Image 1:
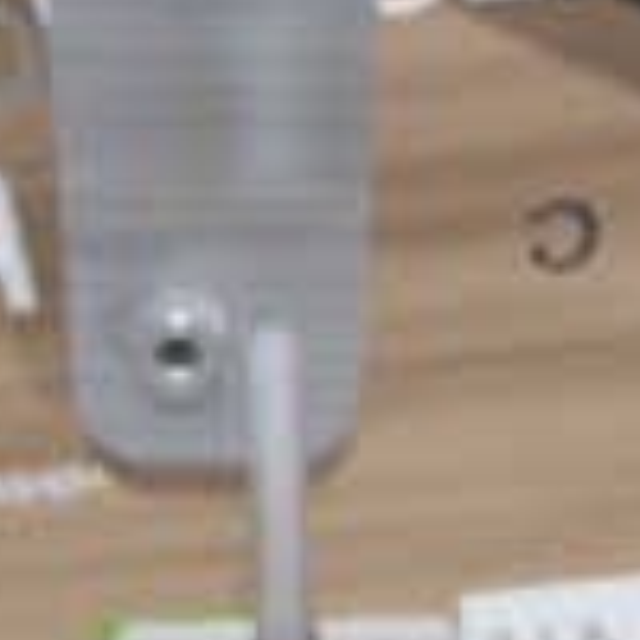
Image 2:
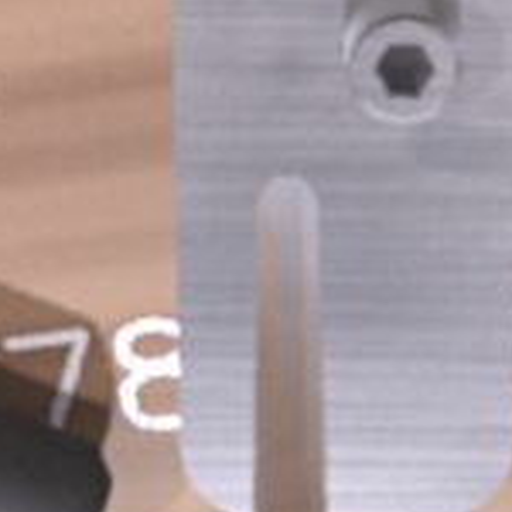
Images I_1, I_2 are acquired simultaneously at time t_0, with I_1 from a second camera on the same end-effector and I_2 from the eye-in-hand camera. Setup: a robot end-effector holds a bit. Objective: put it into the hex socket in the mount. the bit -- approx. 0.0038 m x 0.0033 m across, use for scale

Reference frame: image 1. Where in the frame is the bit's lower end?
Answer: (274, 346)
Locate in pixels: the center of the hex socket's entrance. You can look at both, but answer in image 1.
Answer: (178, 358)
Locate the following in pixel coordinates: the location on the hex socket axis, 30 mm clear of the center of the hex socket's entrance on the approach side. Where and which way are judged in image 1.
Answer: (164, 587)
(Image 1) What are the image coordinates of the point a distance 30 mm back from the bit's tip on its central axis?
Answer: (281, 554)
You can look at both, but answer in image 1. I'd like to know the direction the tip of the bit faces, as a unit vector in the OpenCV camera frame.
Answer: [-0.01, -0.57, 0.82]
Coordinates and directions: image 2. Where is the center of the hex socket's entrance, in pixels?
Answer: (404, 70)
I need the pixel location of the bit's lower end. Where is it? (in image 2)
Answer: (287, 198)
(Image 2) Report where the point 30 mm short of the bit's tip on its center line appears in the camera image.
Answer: (289, 478)
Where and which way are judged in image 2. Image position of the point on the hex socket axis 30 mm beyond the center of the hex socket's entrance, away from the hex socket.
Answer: (435, 261)
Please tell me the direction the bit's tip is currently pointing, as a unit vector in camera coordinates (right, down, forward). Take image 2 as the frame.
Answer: [-0.01, -0.47, 0.88]
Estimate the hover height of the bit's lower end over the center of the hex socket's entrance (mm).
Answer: 8 mm
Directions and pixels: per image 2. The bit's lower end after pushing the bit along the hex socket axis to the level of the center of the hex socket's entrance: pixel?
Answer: (286, 151)
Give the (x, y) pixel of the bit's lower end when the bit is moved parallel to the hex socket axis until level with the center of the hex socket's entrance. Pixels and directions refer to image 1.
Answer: (273, 295)
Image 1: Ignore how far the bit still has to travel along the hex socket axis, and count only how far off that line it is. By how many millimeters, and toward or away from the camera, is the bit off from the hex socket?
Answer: 6 mm toward the camera.
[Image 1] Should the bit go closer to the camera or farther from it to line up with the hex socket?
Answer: Farther
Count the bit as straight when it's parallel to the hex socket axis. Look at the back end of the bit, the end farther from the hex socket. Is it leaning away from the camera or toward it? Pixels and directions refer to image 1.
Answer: Toward it
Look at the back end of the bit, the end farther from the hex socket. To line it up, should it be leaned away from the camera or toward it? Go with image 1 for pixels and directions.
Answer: Away
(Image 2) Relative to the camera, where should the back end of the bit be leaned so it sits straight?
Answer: Toward the camera
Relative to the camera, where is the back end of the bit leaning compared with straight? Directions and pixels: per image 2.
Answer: Away from the camera
